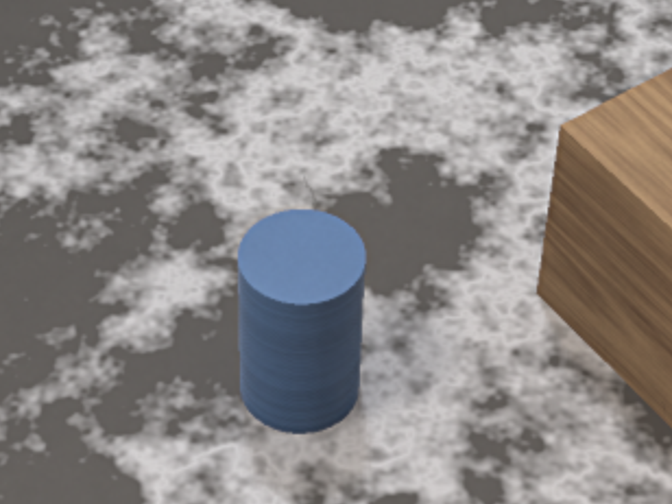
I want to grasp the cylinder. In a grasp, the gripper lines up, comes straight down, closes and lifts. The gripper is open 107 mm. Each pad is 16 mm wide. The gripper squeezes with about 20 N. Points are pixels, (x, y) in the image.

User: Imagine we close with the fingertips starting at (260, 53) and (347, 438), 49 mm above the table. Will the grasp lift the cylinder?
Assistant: No.
